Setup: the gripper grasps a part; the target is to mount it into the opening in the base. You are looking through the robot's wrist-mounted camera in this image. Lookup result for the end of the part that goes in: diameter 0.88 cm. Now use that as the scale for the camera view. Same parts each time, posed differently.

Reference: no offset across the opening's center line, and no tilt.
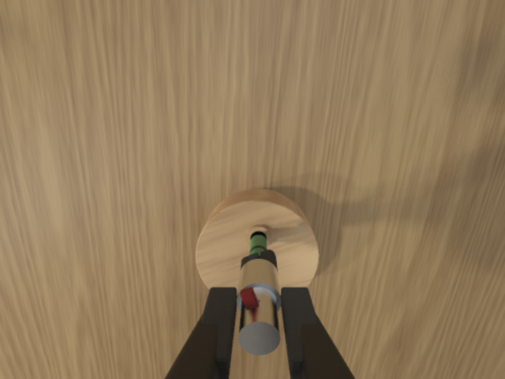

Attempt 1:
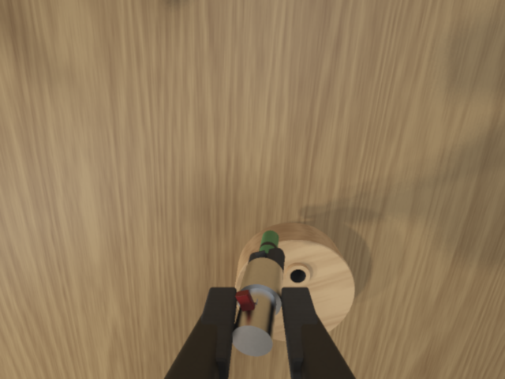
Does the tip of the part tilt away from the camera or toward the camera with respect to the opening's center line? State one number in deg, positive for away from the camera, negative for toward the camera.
-3
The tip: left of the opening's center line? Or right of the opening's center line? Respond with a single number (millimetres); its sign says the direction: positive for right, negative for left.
-10.4
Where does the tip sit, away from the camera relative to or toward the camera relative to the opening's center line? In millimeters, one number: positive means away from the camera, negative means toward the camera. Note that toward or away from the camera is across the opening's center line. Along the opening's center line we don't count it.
-28.5

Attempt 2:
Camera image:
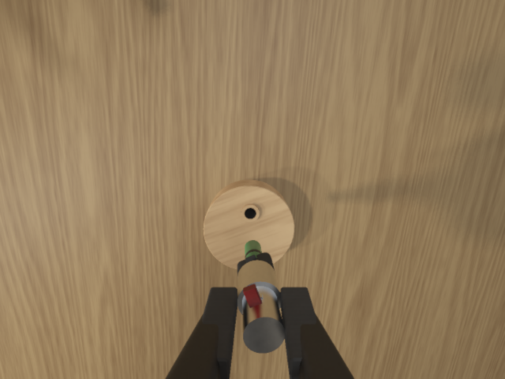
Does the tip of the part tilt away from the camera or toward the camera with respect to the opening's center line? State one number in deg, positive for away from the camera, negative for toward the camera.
2
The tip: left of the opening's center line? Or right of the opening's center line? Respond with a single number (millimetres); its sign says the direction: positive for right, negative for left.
-0.1
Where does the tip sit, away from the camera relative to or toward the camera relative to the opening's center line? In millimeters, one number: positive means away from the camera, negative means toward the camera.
0.0

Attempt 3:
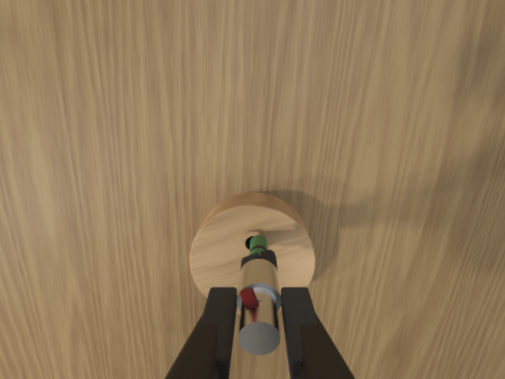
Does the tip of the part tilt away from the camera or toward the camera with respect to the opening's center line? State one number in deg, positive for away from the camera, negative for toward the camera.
0
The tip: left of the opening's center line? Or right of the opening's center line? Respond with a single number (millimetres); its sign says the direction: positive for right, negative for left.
2.7
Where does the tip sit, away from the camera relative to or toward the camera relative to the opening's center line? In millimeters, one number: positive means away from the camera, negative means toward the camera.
-1.5

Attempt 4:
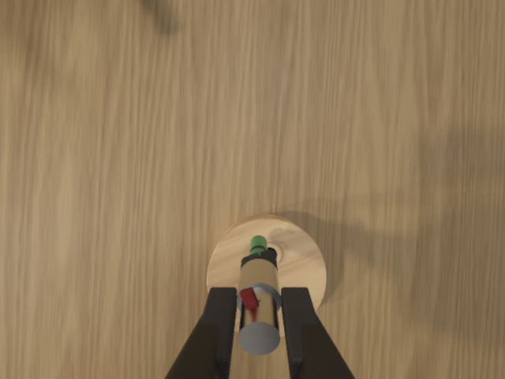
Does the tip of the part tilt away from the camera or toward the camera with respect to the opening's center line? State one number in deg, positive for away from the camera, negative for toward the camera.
-13
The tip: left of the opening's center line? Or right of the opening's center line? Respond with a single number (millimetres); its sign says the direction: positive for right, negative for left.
-3.2
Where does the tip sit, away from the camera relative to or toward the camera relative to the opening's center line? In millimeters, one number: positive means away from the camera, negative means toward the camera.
-11.9
